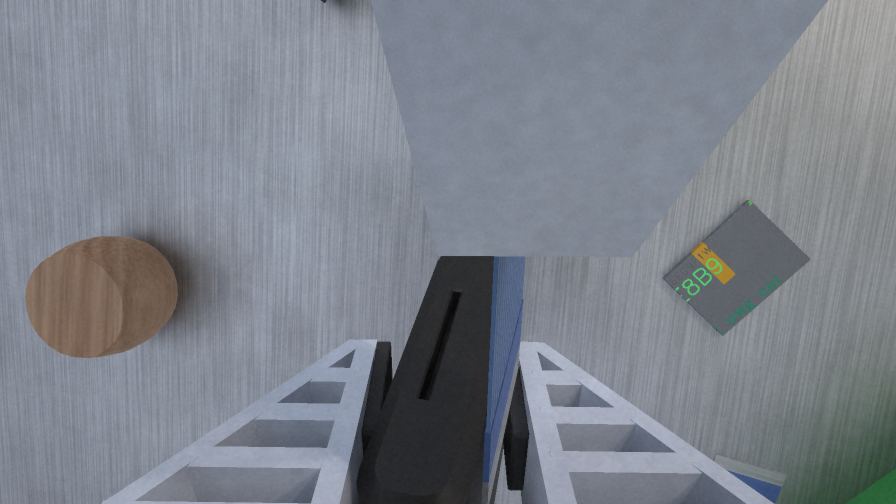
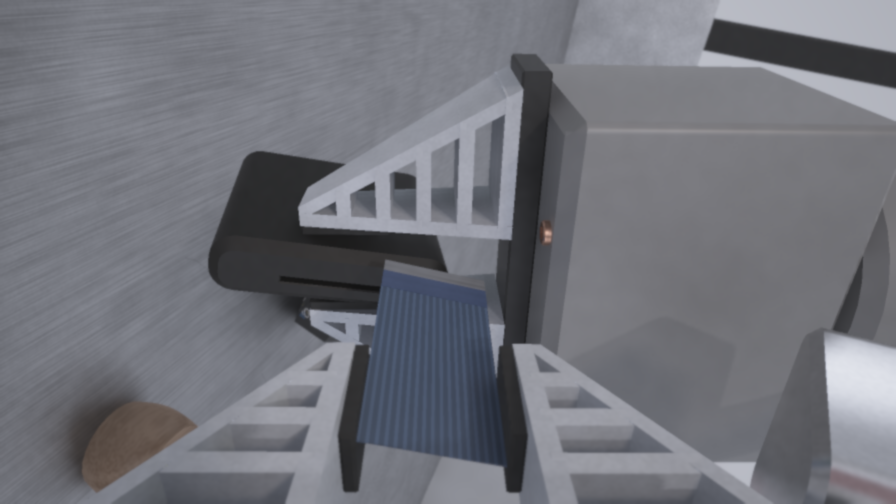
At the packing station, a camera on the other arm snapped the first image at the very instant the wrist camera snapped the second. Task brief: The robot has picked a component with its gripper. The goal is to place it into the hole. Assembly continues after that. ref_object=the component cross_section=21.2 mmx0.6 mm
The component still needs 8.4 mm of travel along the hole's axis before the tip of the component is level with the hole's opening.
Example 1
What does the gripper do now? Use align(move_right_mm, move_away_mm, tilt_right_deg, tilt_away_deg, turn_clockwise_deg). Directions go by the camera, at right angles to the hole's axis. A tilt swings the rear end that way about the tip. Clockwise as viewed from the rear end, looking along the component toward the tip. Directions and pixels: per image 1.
align(-7.5, 21.8, -1, -9, -1)

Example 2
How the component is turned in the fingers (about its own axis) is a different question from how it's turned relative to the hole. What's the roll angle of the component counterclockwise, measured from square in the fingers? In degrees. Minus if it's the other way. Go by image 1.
-13

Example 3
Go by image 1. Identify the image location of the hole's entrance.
[441, 338]

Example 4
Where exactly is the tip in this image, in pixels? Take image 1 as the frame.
[502, 429]

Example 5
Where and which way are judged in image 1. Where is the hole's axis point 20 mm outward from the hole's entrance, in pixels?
[438, 225]

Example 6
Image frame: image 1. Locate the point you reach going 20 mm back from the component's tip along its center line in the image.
[512, 267]

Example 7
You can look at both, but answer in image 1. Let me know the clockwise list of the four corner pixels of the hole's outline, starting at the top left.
[453, 289], [461, 290], [428, 398], [418, 396]

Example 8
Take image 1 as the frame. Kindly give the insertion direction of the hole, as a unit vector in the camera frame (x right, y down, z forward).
[0.02, 0.80, 0.60]

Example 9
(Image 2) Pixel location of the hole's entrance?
[331, 284]

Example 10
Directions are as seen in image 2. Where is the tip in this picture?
[435, 271]

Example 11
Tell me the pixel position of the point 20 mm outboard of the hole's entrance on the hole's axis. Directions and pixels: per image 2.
[330, 341]

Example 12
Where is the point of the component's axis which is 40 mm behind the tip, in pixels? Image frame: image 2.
[433, 407]

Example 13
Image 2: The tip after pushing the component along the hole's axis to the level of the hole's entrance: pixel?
[429, 251]

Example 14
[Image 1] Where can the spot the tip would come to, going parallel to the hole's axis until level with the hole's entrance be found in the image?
[499, 474]
